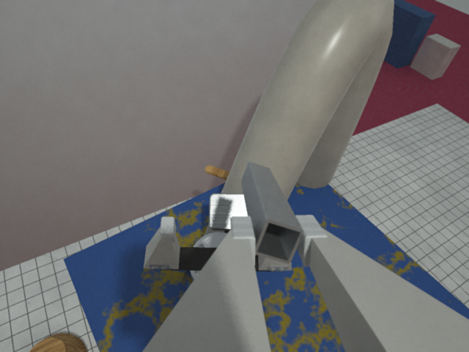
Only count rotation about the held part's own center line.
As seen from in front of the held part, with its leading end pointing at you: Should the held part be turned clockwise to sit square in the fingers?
Yes
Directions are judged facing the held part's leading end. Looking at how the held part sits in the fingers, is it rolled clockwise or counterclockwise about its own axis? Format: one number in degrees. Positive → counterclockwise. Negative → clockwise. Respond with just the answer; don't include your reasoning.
19
